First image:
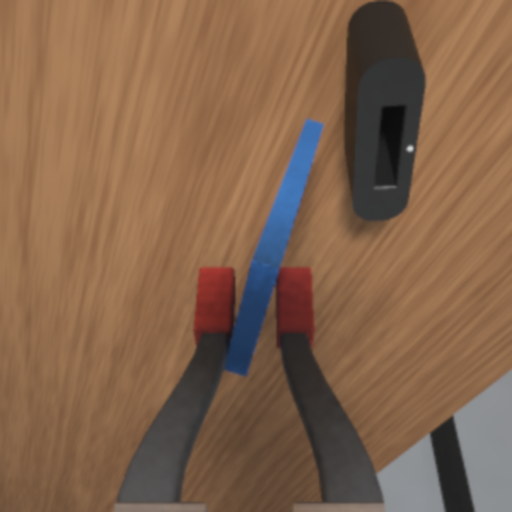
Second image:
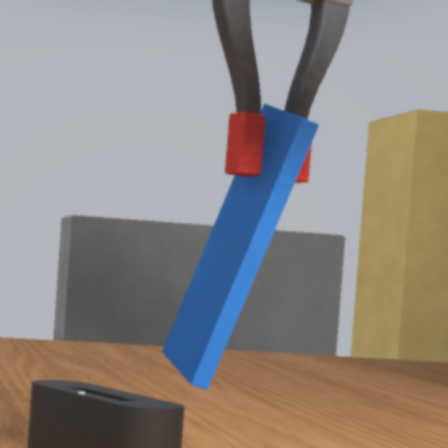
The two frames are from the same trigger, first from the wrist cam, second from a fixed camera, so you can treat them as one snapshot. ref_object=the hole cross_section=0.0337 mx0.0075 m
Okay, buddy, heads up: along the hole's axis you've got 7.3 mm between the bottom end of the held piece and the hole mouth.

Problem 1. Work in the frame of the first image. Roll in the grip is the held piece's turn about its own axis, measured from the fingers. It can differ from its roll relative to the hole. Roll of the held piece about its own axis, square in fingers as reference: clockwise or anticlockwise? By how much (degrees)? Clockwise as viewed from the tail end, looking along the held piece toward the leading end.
clockwise, 14°
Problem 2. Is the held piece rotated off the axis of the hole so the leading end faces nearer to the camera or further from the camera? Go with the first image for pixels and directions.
further
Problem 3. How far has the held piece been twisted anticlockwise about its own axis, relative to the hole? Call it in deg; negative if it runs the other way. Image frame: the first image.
-16
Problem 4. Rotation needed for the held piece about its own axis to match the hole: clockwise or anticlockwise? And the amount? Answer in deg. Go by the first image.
anticlockwise, 16°
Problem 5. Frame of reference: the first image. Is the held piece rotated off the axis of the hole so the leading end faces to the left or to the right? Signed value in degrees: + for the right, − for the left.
7
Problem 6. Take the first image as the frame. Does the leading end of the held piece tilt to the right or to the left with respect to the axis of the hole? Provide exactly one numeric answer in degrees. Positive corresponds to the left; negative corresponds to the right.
-7
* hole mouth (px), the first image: (389, 149)
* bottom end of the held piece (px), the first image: (302, 166)
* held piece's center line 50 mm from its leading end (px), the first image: (277, 238)
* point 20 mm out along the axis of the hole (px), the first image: (398, 188)
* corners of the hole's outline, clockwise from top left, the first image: (382, 107), (405, 106), (395, 186), (375, 187)
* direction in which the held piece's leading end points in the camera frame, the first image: [0.17, -0.58, 0.80]
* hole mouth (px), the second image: (101, 393)
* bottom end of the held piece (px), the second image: (183, 370)
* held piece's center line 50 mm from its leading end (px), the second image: (243, 227)
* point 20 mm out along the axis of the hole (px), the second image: (105, 329)
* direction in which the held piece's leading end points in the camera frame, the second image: [-0.37, 0.91, 0.18]
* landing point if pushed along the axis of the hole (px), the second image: (181, 393)
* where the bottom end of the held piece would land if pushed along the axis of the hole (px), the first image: (301, 152)
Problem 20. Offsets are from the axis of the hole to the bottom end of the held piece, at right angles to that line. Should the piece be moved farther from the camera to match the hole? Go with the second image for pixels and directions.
No
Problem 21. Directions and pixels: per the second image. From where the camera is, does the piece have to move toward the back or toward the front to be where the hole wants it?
front
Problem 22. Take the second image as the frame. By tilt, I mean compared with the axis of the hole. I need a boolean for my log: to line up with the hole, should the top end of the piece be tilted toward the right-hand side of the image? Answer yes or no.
no
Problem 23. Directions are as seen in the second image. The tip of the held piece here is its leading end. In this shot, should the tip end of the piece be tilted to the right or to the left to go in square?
It should be tilted to the right.
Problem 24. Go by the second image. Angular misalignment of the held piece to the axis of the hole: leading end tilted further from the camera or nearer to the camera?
further
